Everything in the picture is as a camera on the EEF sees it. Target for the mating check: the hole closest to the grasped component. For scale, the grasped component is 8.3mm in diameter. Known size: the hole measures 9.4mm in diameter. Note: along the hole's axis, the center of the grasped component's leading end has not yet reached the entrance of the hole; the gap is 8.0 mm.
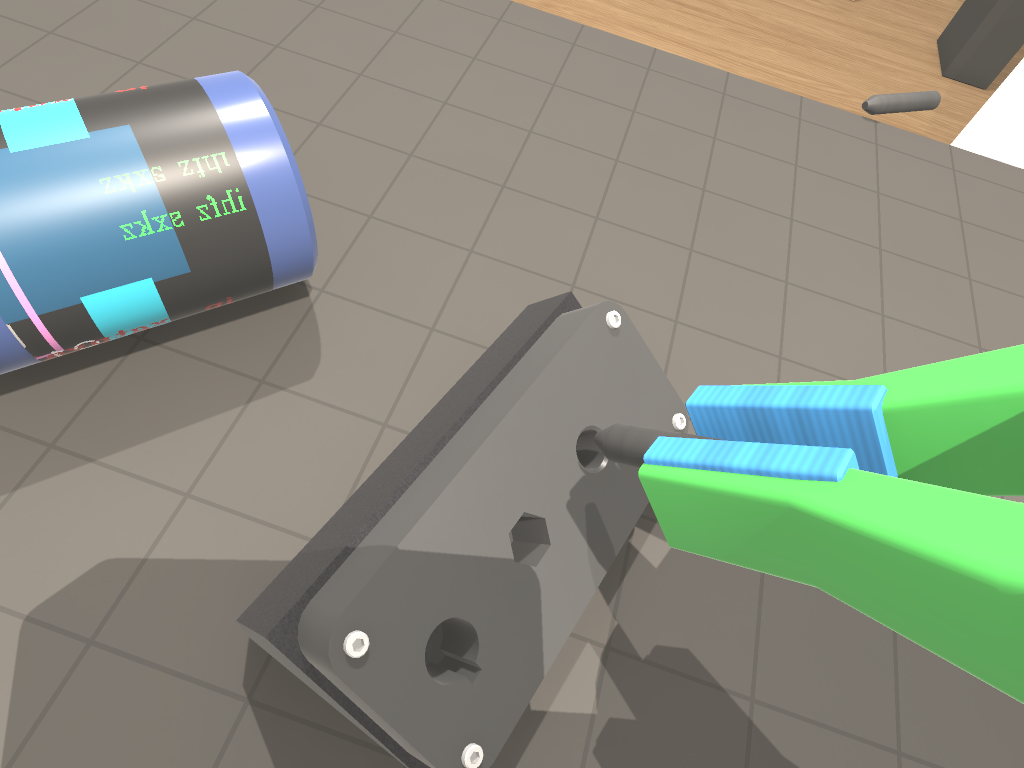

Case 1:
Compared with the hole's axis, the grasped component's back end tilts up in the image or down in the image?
down

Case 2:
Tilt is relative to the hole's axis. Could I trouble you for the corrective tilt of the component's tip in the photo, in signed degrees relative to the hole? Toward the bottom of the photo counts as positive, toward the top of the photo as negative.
+11°

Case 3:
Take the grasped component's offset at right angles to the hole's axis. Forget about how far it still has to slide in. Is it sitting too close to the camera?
Yes
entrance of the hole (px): [593, 449]
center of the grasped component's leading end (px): [600, 439]
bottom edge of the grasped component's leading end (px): [599, 447]
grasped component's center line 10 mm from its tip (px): [635, 446]
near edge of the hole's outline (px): [578, 450]
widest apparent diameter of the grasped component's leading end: 16 px
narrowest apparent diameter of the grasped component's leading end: 11 px
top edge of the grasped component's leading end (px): [600, 431]
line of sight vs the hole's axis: 45°
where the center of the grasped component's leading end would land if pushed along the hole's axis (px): [573, 440]
